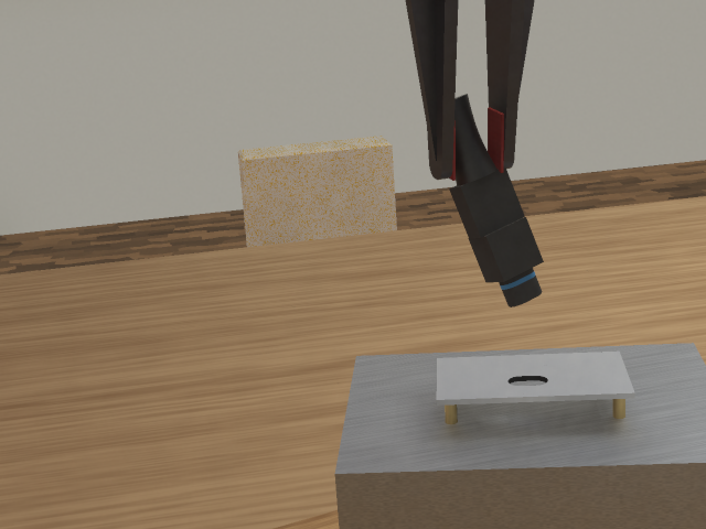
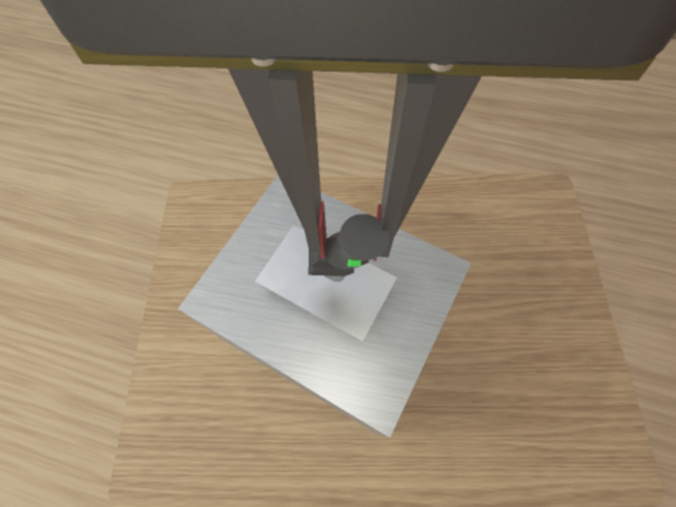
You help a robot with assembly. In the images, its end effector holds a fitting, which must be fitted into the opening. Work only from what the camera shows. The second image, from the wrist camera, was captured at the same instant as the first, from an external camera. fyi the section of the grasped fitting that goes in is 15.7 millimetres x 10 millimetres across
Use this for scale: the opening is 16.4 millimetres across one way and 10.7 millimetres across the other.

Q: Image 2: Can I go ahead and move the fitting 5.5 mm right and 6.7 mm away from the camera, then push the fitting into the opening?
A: No. Swing the fitting's top 11° left and 17° away from the camera, pivoting on its tip. Roll it 30° clockwise, as seen from its top. Then make that move, and push it straight in.
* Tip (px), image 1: (525, 299)
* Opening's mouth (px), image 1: (527, 380)
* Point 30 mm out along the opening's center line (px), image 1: (525, 311)
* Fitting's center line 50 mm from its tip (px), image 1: (480, 187)
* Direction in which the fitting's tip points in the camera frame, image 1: [0.38, 0.92, 0.12]
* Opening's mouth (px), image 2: (333, 272)
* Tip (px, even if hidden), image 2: (323, 264)
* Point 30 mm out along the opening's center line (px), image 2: (331, 253)
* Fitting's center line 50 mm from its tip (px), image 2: (341, 251)
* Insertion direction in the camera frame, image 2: [0.02, 0.41, 0.91]
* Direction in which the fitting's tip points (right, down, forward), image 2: [-0.20, 0.13, 0.97]
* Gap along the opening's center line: 32.2 mm
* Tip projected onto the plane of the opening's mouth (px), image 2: (326, 283)
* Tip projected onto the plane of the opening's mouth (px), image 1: (527, 372)
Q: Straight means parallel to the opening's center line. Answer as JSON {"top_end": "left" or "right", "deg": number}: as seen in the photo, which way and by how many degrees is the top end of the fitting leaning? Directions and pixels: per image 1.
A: {"top_end": "left", "deg": 19}
